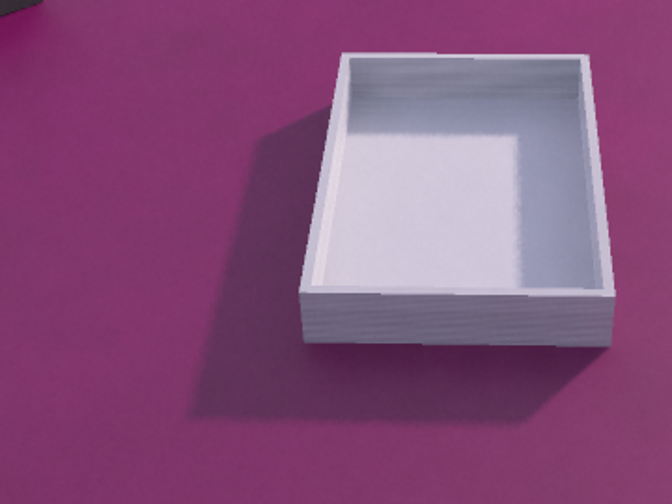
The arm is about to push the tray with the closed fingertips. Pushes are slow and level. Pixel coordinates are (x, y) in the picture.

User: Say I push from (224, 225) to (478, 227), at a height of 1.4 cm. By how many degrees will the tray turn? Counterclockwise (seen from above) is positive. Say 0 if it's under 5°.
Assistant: 32
